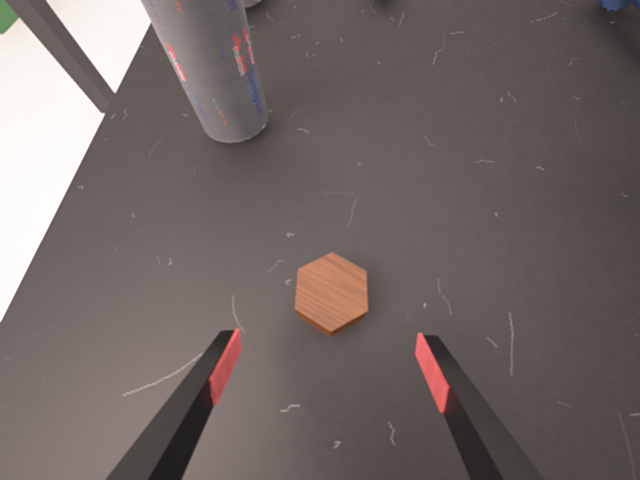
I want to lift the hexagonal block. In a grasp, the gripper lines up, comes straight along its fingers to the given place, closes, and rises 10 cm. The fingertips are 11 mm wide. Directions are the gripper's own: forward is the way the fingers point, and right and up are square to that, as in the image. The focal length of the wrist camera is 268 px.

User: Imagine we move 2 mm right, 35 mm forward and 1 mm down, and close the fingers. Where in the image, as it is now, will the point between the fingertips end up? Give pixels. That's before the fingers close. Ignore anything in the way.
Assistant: [331, 298]

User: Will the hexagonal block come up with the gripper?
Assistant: Yes

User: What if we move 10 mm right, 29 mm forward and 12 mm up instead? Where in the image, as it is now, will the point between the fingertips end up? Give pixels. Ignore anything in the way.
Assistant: [347, 283]

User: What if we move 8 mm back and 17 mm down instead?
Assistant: [327, 389]

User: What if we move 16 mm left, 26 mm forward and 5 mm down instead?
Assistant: [297, 316]
